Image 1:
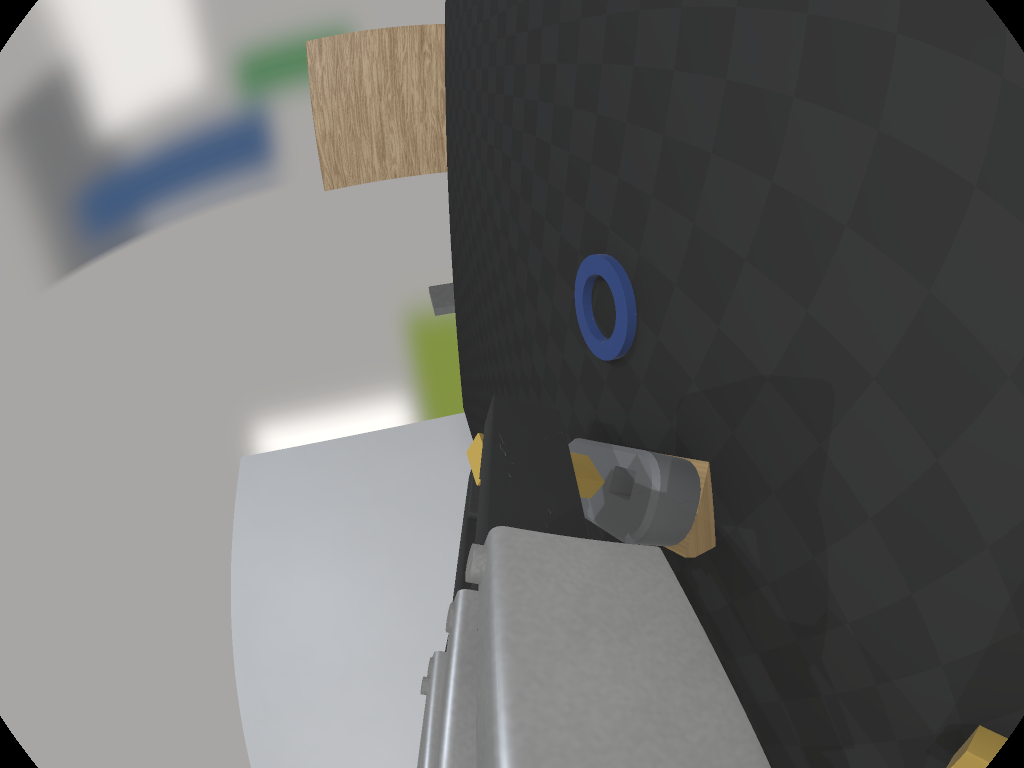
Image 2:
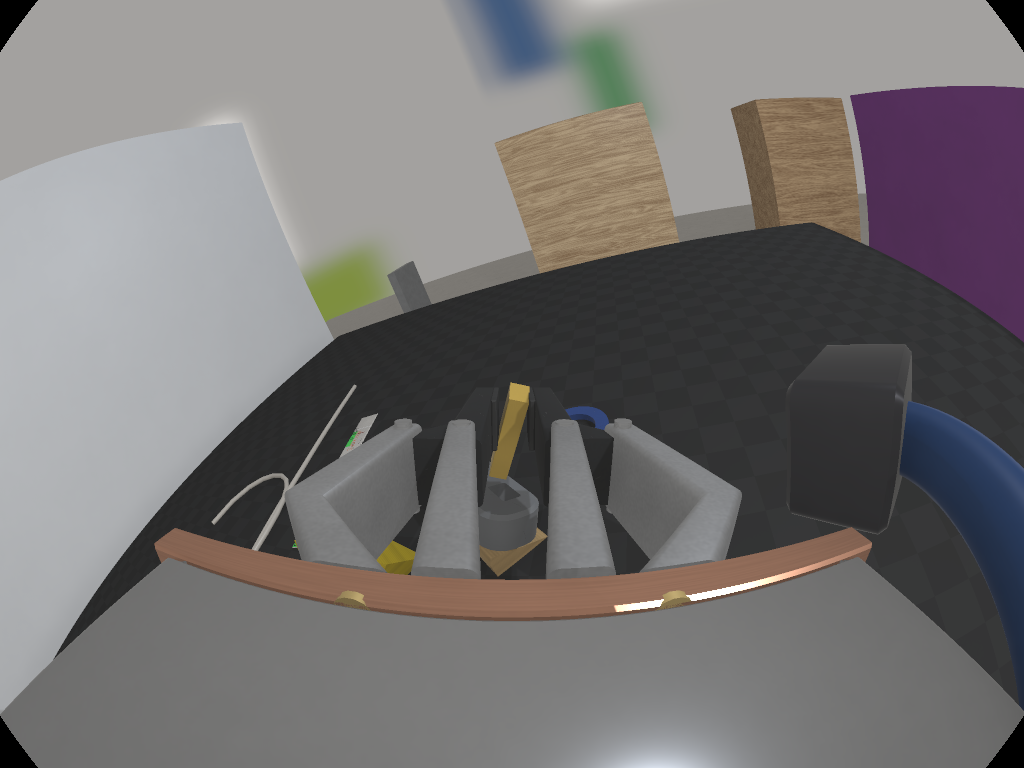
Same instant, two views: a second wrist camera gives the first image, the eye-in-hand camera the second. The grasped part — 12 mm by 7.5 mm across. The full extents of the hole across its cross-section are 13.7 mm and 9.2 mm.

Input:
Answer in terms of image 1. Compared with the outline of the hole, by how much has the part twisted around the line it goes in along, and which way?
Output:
Clockwise, 34°.
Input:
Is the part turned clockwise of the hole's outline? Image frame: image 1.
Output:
Yes.
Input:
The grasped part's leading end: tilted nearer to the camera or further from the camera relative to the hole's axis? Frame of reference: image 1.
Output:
further
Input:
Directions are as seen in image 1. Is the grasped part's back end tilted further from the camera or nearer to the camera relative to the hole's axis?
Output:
nearer
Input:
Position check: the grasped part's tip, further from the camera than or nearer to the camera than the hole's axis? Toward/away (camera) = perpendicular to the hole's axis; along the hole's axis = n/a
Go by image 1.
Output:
further
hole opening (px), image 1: [621, 482]
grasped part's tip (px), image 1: [589, 476]
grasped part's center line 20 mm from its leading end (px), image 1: [538, 469]
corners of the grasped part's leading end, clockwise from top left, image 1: [587, 455], [604, 482], [590, 498], [574, 471]
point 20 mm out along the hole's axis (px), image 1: [563, 472]
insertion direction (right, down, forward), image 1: [0.95, 0.25, 0.20]
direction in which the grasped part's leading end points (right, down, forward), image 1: [0.82, 0.25, 0.51]
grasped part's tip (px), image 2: [498, 468]
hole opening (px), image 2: [504, 491]
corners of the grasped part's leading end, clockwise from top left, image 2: [491, 457], [507, 461], [506, 479], [488, 476]
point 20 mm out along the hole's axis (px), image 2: [505, 449]
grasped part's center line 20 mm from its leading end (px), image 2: [508, 432]
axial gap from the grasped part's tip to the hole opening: 9 mm
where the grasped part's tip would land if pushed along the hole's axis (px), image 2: [498, 487]
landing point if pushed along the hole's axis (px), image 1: [614, 481]
